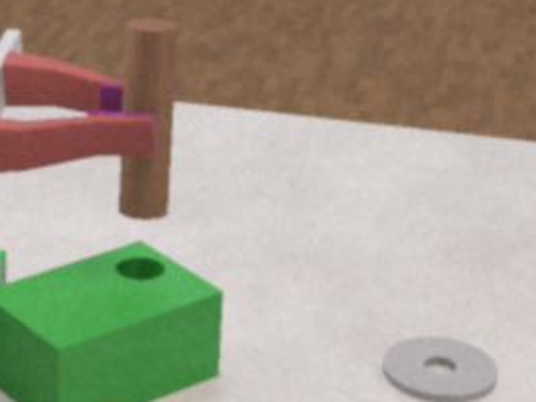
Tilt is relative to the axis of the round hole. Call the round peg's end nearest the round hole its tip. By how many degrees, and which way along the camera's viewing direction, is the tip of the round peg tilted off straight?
6° toward the camera
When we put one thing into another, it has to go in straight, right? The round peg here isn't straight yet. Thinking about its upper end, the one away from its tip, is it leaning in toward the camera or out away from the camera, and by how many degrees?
Out away from the camera, 6 degrees.
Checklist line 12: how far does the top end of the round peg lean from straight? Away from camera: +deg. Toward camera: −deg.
6°
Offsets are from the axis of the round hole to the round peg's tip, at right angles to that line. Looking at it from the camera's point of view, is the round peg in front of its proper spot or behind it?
front
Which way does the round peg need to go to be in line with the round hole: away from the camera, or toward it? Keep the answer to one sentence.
It needs to go away from the camera.
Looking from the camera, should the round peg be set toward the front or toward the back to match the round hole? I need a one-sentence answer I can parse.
It should be set toward the back.
